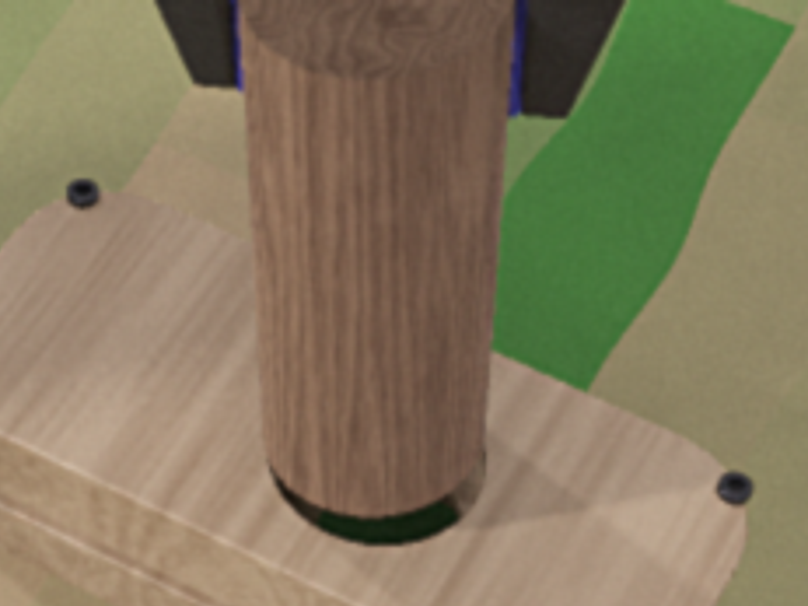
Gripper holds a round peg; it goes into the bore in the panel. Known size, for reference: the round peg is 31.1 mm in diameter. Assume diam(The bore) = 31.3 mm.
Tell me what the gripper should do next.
Tilt the round peg's tail end 7.1 degrees right, pivoting on its tip. Shift the round peg 1.3 mm right. Then guide it straight in.
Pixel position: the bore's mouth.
(376, 456)
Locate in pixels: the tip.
(373, 427)
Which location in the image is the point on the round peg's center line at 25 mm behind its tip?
(374, 303)
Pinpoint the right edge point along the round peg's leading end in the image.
(484, 439)
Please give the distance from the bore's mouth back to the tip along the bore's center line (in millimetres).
6.4
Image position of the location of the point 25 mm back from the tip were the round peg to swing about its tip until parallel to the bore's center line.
(398, 306)
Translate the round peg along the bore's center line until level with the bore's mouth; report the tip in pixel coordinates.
(367, 455)
